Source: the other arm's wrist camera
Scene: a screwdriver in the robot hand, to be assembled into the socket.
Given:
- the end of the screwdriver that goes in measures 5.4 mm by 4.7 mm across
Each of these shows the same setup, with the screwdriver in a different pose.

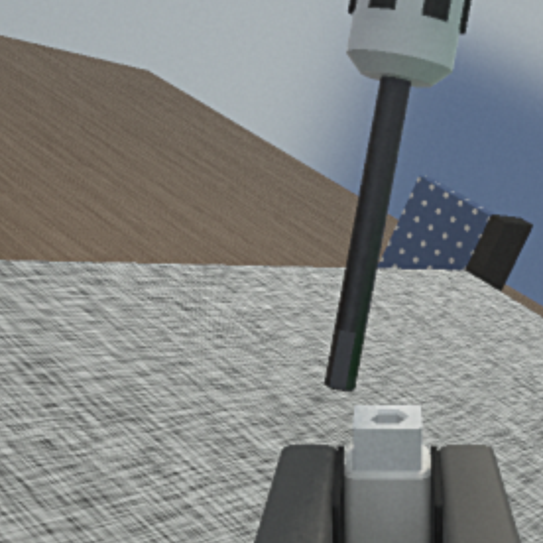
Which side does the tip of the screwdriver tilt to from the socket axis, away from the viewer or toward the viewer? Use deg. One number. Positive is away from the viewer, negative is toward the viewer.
-11
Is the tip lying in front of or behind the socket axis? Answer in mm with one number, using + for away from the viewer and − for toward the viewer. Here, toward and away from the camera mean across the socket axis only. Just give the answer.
-0.1
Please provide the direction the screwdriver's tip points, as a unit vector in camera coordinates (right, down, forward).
[-0.18, 0.98, -0.04]

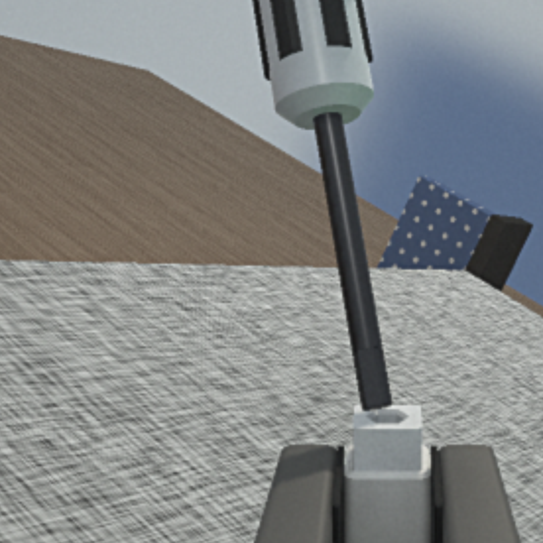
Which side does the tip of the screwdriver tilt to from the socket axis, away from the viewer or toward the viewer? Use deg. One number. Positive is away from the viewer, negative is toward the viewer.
-26
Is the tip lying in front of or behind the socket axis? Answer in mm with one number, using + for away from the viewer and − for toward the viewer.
0.4
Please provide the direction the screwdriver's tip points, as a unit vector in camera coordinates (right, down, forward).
[0.18, 0.95, -0.28]

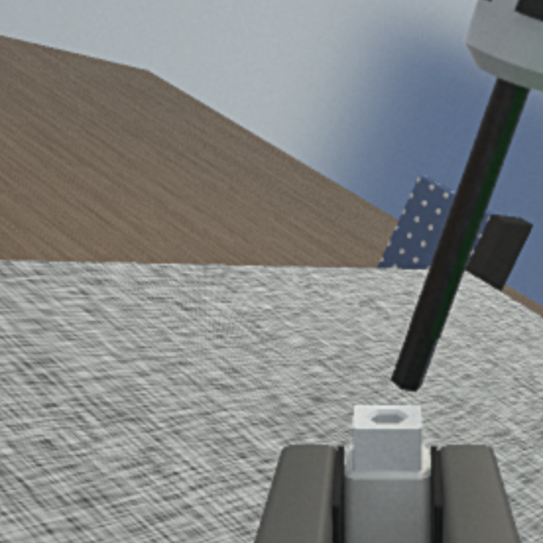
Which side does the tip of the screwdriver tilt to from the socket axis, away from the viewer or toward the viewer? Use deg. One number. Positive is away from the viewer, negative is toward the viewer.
6
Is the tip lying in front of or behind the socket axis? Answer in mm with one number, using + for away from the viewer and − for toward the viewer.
-6.0
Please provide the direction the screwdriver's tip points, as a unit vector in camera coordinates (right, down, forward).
[-0.31, 0.92, 0.26]

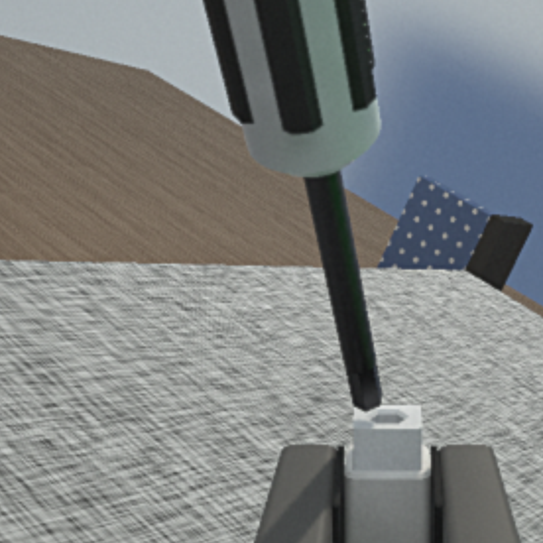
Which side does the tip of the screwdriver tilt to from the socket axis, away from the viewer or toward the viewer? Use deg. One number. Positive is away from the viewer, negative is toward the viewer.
29
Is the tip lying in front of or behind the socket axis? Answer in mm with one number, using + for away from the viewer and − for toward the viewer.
-0.4
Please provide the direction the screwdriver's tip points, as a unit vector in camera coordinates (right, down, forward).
[0.12, 0.78, 0.61]
